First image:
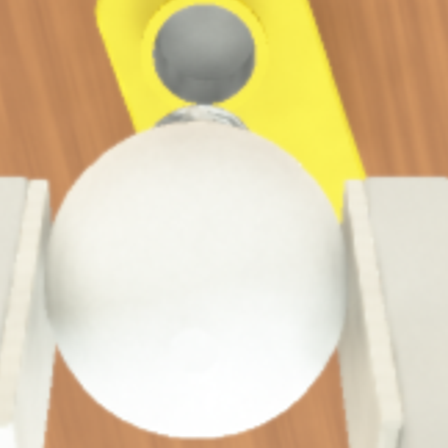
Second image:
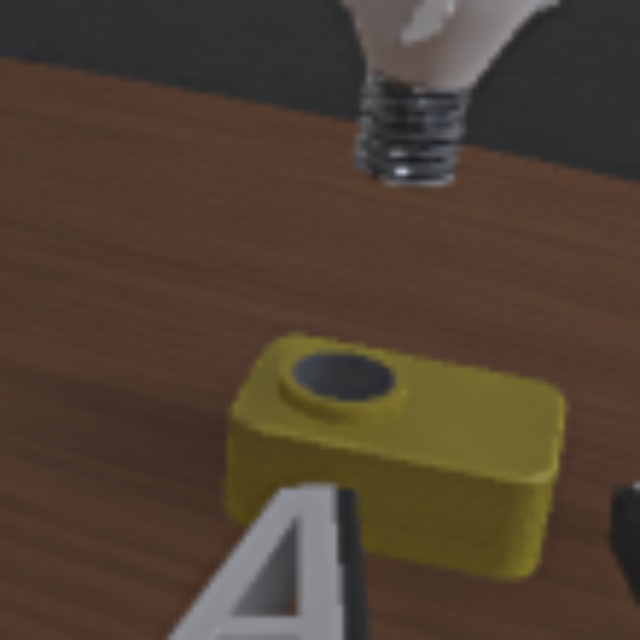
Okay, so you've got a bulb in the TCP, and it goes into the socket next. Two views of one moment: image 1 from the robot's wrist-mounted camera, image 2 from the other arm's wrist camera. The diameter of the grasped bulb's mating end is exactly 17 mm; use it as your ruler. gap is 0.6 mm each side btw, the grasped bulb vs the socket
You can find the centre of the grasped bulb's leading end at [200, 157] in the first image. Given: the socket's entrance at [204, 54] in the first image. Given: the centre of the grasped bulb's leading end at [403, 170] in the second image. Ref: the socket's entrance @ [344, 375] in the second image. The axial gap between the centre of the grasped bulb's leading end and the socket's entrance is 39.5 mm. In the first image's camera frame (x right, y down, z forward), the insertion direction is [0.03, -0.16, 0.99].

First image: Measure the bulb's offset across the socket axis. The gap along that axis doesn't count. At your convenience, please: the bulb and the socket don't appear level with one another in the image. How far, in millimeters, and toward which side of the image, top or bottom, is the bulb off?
Toward the bottom, 5.9 mm
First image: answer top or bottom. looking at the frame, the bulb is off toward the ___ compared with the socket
bottom
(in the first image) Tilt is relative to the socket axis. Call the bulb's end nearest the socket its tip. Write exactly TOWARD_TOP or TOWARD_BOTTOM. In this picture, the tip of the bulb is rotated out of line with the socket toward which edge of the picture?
TOWARD_TOP
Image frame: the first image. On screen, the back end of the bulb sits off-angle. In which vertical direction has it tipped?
Down
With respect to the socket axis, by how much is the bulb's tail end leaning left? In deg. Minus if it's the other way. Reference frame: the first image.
-1
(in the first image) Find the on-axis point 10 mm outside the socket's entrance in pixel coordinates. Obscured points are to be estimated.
[203, 68]
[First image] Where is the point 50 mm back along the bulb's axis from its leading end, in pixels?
[194, 329]
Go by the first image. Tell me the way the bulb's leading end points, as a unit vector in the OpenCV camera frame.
[0.01, -0.20, 0.98]
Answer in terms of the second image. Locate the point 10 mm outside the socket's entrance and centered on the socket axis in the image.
[350, 324]
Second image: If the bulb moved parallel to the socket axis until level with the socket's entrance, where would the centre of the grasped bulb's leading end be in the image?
[374, 385]
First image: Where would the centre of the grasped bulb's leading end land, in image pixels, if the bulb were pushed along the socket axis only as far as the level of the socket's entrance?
[205, 87]
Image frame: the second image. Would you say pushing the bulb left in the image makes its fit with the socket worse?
No
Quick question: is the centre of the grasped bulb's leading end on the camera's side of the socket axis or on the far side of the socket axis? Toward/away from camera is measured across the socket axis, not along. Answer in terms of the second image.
Camera's side
